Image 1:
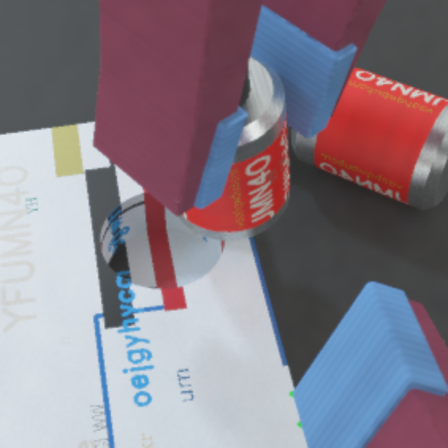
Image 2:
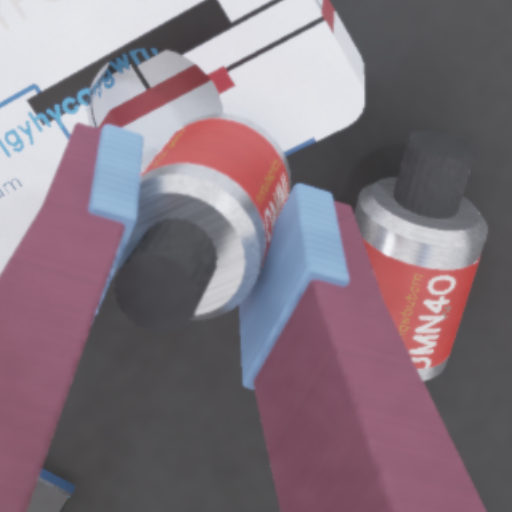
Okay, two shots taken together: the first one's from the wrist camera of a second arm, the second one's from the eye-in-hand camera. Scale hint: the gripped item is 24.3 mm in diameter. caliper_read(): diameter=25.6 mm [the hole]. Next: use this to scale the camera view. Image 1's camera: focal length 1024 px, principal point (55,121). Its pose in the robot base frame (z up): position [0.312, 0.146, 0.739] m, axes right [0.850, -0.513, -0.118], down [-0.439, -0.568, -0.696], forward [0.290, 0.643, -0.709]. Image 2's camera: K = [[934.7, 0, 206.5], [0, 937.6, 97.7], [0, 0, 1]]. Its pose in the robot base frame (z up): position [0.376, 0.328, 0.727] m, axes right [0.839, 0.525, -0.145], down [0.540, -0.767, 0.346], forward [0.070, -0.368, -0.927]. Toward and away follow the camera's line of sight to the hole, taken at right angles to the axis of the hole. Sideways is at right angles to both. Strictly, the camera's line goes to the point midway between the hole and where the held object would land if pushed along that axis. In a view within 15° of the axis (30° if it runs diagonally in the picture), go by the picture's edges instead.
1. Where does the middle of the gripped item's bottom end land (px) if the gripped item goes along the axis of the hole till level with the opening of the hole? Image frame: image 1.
(230,203)
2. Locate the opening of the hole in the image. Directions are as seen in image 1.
(162,237)
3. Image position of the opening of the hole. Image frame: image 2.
(154,115)
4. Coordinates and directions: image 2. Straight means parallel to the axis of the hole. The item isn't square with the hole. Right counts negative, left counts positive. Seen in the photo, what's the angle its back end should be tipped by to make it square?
-6°
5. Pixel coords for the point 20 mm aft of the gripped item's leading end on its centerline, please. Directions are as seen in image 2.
(200,218)
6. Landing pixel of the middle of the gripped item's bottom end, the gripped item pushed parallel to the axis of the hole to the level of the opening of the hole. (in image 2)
(228,168)
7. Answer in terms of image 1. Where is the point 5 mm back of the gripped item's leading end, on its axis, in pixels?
(228,182)
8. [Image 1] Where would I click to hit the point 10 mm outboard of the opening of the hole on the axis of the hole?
(159,206)
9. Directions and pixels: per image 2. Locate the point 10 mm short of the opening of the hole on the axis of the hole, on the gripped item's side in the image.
(143,136)
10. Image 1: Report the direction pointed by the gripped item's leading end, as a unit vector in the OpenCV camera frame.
[0.20, 0.64, 0.74]
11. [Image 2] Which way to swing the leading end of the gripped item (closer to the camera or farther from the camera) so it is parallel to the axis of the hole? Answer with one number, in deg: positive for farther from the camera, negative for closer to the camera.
-1
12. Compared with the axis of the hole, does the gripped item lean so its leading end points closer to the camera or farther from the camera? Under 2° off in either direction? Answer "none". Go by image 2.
none
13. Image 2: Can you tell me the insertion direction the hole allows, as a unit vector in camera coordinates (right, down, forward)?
[0.14, -0.35, 0.93]
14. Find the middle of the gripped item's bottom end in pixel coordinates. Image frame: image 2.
(227,173)
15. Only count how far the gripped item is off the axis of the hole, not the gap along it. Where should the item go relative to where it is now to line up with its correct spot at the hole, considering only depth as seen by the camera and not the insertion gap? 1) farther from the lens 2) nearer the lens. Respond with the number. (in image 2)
2
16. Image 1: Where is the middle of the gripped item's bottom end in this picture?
(230,197)
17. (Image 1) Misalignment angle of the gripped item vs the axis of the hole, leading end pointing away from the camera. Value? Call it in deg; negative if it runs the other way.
4
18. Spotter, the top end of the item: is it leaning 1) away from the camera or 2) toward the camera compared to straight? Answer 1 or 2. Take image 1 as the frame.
2
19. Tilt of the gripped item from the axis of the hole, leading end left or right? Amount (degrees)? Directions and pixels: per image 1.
5° right
